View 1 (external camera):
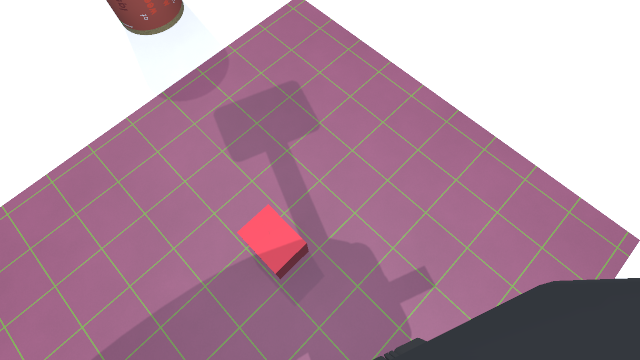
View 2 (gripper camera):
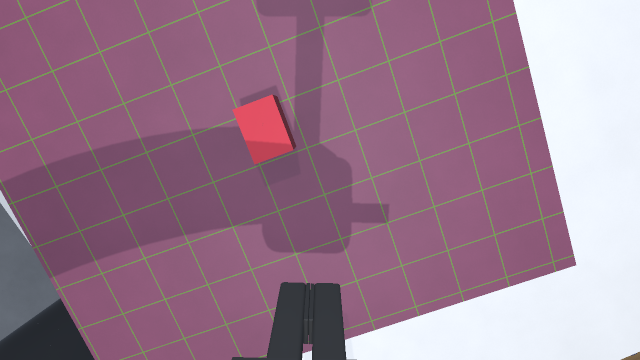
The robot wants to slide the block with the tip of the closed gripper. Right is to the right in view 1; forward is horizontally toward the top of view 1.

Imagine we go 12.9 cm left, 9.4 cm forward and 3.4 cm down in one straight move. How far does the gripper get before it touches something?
All the way
